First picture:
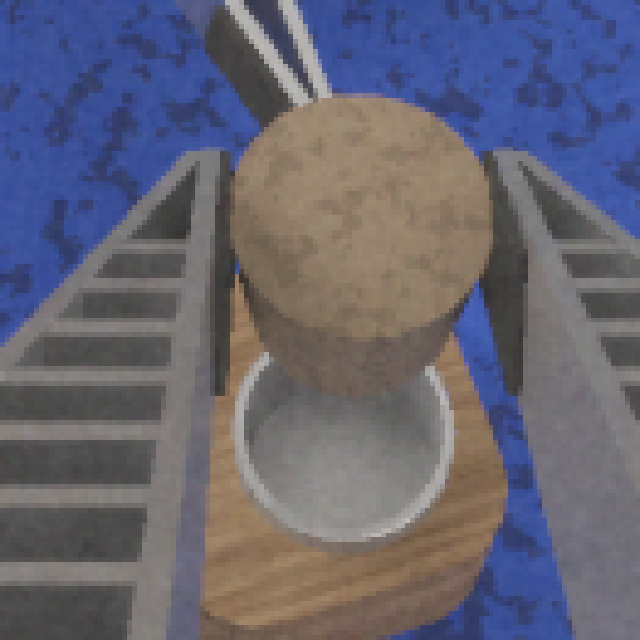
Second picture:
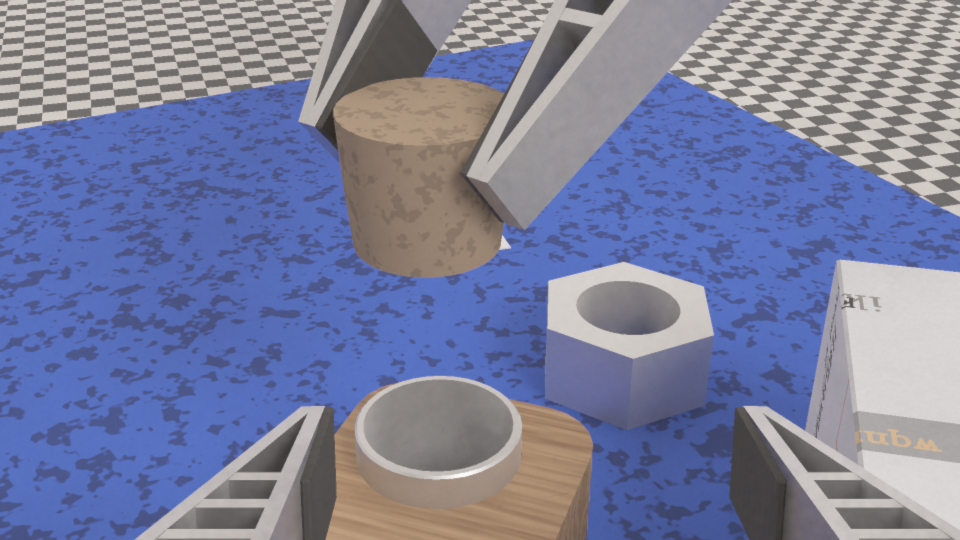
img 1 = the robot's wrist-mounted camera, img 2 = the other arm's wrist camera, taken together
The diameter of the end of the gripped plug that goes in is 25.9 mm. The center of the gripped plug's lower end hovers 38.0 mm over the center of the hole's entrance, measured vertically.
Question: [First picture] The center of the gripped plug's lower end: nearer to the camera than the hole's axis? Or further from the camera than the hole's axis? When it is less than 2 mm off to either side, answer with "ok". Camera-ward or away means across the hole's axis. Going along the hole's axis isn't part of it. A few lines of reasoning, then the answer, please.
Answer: The first picture: leading end at [352, 296], hole at [344, 424]
The second picture: leading end at [427, 240], hole at [438, 422]
Let g be the gap along the axis, d the offset away from the first picture's camera, and s the offset to the right in the first picture
s ≈ -0.6 mm
In the first picture it looks 14.2 mm out along the axis: 0.31 g + 0.95 d = 14.2
In the second picture it looks 28.9 mm out along the axis: 0.79 g - 0.42 d + 0.44 s = 28.9
Solving: g = 38.2 mm, d = 2.5 mm
=> Further

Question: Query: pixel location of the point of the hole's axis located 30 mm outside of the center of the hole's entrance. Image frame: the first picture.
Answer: [352, 342]

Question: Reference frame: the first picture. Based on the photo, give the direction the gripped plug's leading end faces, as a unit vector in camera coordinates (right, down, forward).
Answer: [0.00, 0.57, 0.82]

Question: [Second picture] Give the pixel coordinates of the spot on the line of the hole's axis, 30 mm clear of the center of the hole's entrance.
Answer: [436, 277]

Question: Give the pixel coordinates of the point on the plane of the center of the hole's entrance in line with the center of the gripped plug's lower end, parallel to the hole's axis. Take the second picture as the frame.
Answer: [431, 430]

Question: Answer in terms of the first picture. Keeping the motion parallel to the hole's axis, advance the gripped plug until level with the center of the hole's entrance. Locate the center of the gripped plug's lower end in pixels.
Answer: [341, 406]

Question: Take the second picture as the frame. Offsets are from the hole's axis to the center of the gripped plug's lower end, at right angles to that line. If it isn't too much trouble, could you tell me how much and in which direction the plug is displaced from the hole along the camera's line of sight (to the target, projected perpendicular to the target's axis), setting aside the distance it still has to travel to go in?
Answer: 2.1 mm toward the camera

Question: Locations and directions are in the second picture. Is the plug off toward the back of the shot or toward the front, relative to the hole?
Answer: Toward the front
